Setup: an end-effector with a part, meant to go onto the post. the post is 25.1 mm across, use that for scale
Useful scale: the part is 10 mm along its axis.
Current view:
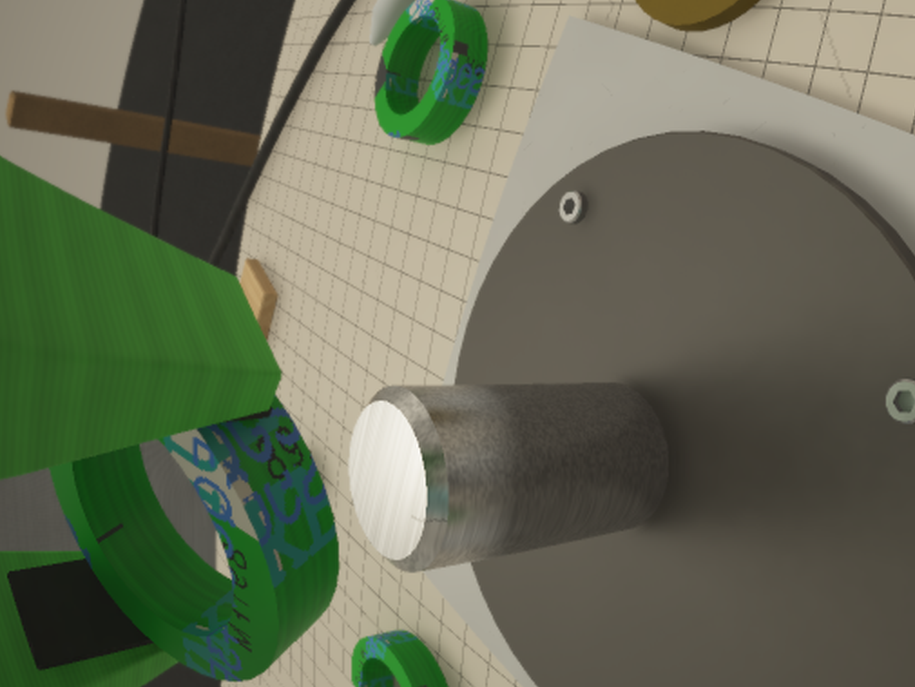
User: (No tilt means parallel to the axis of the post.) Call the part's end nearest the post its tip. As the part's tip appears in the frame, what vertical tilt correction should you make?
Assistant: Tip tilted down
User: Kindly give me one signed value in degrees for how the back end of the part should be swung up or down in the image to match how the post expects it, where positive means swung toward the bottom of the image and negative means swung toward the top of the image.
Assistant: -23°
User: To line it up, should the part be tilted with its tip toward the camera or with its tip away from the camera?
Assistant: Tilt it 20° with its tip toward the camera.
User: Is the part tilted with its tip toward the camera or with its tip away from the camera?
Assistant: It's tilted 20° with its tip away from the camera.
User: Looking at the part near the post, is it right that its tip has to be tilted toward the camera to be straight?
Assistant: Yes
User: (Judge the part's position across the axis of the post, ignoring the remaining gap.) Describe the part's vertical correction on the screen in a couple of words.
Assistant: Move it down
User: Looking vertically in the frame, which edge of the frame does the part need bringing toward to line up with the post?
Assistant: The bottom edge
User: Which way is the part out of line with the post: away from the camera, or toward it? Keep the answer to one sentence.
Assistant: It is out of line toward the camera.
